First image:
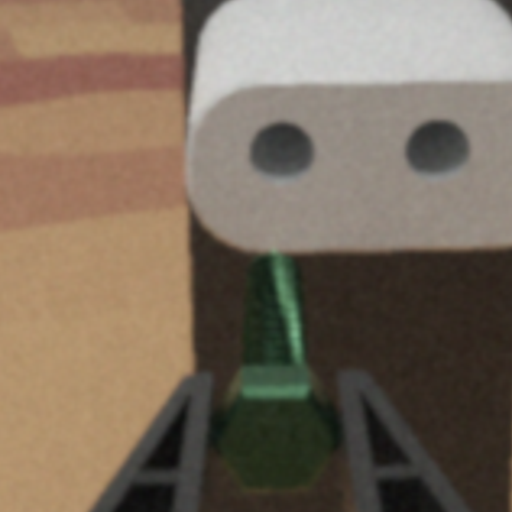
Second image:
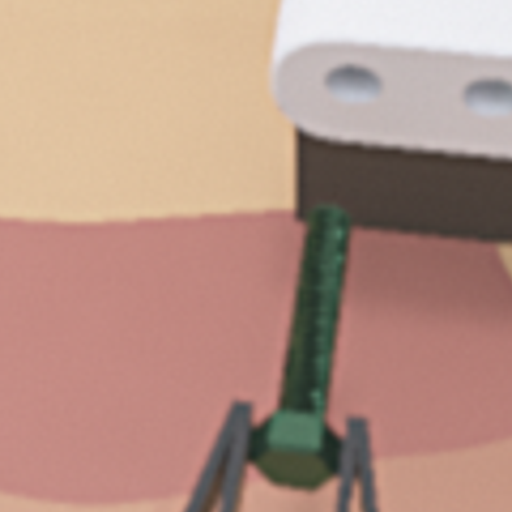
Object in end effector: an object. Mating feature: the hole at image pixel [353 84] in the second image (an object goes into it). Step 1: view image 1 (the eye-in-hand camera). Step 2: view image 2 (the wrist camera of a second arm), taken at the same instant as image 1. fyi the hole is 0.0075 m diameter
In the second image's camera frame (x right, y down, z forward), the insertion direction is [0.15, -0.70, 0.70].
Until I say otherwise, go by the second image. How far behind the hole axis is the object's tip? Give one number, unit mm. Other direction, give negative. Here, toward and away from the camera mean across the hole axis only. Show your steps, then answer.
The second image: tip at (329, 219), hole at (353, 84)
The first image: tip at (274, 276), hole at (282, 153)
Let g be the gap along the axis, d the offset away from the second image's camera, and s the offset to the right in the second image
s ≈ -0.8 mm
In the second image it looks 17.2 mm out along the axis: 0.76 g + 0.65 d = 17.2
In the first image it looks 12.6 mm out along the axis: 0.34 g + 0.94 d + 0.1 s = 12.6
Solving: g = 16.1 mm, d = 7.7 mm
Answer: +7.7
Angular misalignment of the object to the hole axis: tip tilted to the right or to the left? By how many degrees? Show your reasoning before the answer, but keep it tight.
Tip at (329, 219)
30 mm back along its center line: (298, 436)
If it were straight, that would be at (301, 441)
The difference has a component of 3.4 px to the left
At about 9.05 px/mm, that's 3.4 / 9.05 = 0.4 mm
Its tail end leans asin(0.4 / 30) = 1° that way, so its tip points to the right
Answer: right, 1°
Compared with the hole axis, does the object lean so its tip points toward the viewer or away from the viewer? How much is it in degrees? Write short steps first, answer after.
If it were straight, the object would be seen about 55° from end-on
It's seen about 53° from end-on
Its tail end leans 55 - 53 = 2° toward the viewer, so its tip points away from the viewer
Answer: away, 2°
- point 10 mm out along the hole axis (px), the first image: (284, 185)
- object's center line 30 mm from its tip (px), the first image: (275, 418)
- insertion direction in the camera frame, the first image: [-0.05, -0.30, 0.95]
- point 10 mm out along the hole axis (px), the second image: (345, 145)
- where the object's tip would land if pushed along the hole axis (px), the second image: (342, 121)
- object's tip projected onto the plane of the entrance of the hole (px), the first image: (271, 218)
